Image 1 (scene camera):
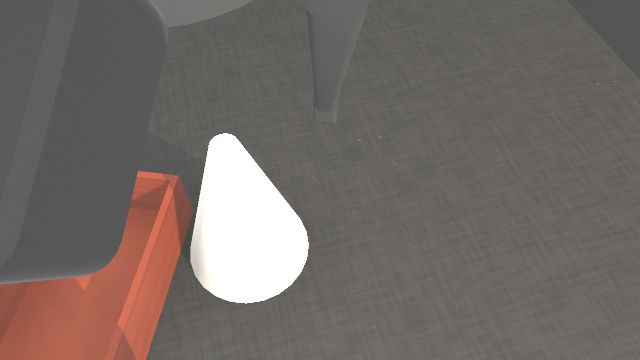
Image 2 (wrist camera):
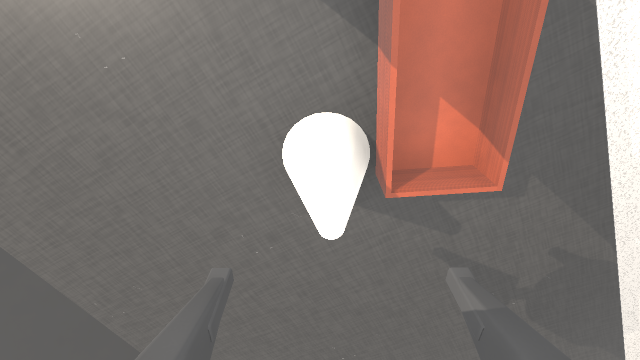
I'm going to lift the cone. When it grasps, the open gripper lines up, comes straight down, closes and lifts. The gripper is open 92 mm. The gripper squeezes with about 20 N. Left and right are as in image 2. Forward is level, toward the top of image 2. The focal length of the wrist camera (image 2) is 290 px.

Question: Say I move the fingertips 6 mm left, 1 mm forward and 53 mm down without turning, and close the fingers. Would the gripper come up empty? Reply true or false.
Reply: false

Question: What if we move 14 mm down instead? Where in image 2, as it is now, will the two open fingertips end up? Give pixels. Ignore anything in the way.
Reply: (241, 251) and (434, 251)

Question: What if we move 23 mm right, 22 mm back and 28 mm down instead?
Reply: (294, 265) and (461, 265)

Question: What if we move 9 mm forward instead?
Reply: (230, 257) and (450, 257)

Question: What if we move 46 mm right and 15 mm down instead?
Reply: (339, 250) and (530, 250)

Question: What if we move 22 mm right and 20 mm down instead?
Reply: (288, 243) and (474, 243)

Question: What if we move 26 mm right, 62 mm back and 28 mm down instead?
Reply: (300, 314) and (449, 314)
